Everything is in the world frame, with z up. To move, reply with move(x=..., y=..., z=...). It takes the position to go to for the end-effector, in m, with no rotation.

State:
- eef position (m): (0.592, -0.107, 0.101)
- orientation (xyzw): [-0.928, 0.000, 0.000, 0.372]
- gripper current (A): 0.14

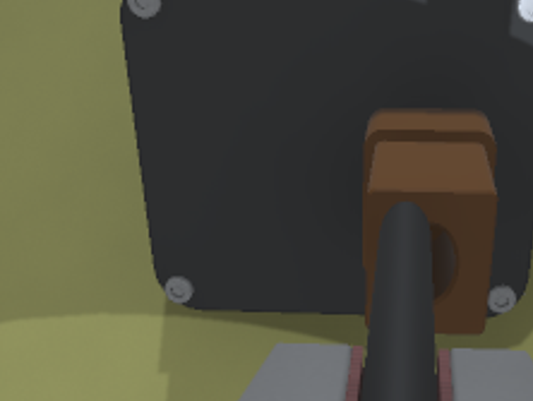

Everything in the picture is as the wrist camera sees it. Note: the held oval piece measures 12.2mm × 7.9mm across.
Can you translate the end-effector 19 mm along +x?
move(x=0.611, y=-0.107, z=0.101)
